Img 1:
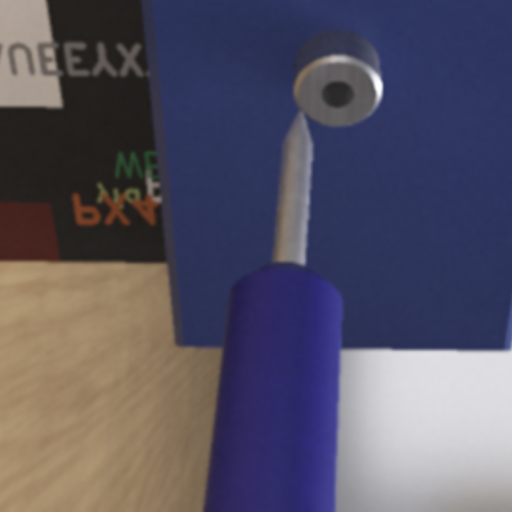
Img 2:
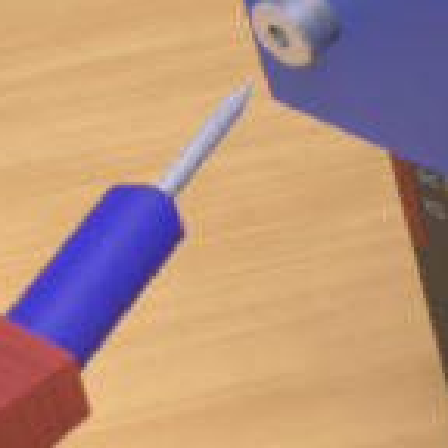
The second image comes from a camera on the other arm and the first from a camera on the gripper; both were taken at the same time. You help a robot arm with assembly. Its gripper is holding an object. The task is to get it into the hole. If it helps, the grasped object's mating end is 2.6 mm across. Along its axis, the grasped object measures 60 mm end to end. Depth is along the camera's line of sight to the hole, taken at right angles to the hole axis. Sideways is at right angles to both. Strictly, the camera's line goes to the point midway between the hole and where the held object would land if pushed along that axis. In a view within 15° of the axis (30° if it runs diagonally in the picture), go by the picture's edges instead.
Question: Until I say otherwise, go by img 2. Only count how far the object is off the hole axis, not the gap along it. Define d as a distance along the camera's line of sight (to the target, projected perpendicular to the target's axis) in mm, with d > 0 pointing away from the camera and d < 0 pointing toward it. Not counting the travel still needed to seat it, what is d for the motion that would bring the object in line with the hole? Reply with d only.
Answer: -3
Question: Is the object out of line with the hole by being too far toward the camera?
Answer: No
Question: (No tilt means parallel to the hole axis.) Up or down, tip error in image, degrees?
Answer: Up 10°
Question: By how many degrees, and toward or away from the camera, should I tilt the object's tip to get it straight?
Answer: 6 degrees, toward the camera.
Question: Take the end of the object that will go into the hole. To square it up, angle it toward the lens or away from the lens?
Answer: Toward the lens
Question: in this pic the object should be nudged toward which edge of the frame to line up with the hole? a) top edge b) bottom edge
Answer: a
